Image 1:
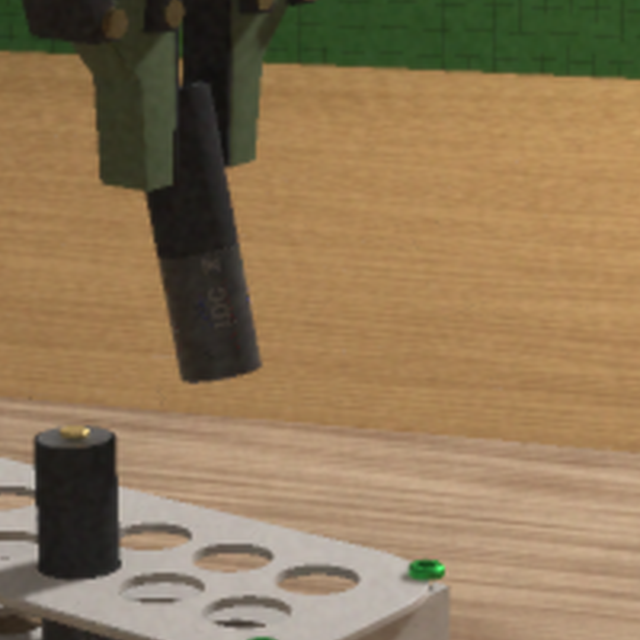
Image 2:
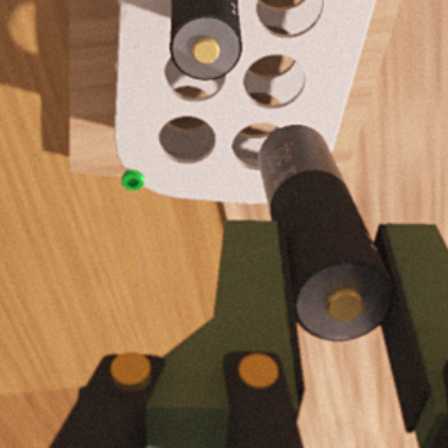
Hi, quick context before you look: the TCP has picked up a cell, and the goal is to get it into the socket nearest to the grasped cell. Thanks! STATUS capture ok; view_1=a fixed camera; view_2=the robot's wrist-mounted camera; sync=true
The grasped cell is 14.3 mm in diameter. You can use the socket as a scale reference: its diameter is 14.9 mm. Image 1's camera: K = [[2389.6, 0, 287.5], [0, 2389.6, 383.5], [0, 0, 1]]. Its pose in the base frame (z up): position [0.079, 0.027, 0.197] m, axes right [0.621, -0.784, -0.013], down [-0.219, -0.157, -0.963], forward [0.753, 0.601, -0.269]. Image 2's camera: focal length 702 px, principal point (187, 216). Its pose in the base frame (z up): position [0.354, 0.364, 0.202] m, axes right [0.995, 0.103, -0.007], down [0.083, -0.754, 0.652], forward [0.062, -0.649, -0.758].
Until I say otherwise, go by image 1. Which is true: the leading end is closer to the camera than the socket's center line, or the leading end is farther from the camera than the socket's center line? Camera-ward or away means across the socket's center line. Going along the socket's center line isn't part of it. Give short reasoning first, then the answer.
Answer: Image 1: leading end at (221, 374), socket at (231, 557)
Image 2: leading end at (293, 156), socket at (273, 82)
Let g be the gap along the axis, d the offset away from image 1's camera, and s the offset to the right in image 1
s ≈ -1.1 mm
In image 1 it looks 31.5 mm out along the axis: 0.94 g + 0.34 d = 31.5
In image 2 it looks 1.3 mm across the axis (right is positive): 0.93 d + 0.36 s = 1.3
Solving: g = 32.9 mm, d = 1.8 mm
Final answer: farther
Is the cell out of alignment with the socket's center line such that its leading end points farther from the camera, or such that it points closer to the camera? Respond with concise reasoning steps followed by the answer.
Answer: If it were straight, the cell would be seen about 75° from end-on
It's seen about 82° from end-on
Its rear end leans 82 - 75 = 7° farther from the camera, so its leading end points closer to the camera
Final answer: closer
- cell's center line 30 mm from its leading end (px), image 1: (189, 204)
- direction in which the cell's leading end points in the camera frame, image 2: [-0.01, -0.48, 0.88]
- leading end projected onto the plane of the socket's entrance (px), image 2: (278, 75)
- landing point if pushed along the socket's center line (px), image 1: (225, 554)
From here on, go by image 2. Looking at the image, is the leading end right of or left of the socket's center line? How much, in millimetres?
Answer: right, 1.3 mm
